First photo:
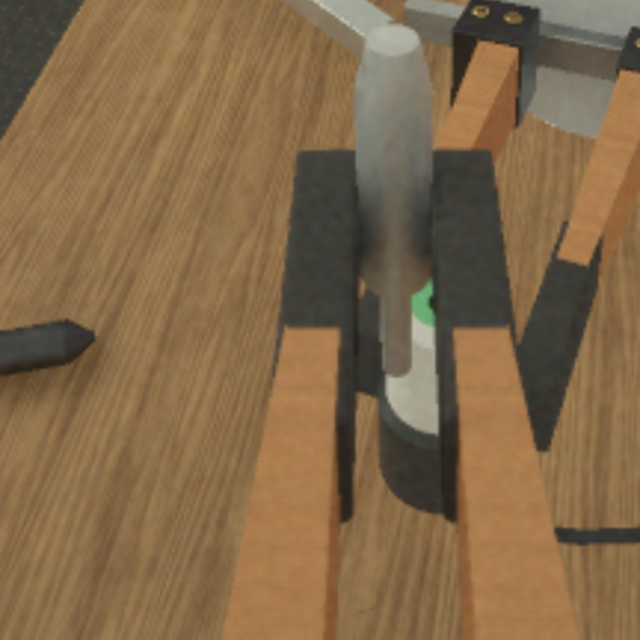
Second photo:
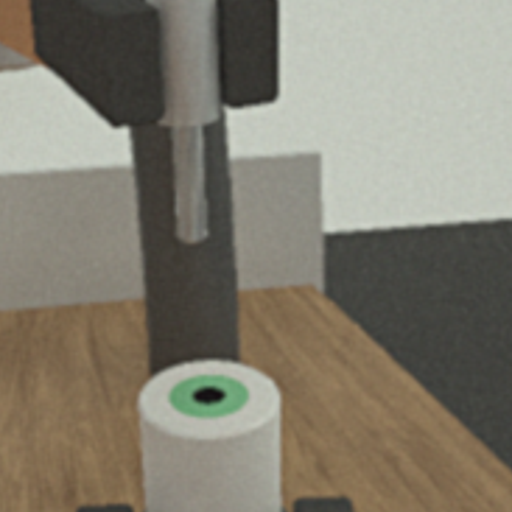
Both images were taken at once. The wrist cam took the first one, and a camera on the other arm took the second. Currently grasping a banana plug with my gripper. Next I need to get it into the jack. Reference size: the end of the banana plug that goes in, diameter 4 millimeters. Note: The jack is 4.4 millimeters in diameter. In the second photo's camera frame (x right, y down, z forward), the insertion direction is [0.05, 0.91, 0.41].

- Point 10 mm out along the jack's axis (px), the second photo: (205, 326)
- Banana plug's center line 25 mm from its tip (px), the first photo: (395, 229)
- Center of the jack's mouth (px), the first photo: (442, 302)
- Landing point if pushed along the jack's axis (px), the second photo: (195, 310)
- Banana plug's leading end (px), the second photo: (192, 239)
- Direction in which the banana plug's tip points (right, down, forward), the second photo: [0.05, 0.92, 0.39]
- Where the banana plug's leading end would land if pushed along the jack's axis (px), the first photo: (397, 425)
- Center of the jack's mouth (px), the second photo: (208, 395)
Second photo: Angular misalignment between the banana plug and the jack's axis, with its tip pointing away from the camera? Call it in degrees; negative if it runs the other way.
-1
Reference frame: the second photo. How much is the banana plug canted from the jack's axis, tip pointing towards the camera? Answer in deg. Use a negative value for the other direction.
1
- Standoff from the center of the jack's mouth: 11 mm
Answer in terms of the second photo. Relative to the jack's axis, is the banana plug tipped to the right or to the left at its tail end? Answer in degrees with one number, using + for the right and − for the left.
0
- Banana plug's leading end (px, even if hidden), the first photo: (397, 367)
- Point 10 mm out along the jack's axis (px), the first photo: (442, 254)
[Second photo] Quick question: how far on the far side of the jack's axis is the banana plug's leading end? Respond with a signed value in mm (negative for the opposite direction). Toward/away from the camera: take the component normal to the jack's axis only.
23
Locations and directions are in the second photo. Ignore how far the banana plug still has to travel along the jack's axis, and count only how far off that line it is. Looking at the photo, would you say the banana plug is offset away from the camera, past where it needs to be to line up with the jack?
Yes
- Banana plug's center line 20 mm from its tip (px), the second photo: (185, 102)
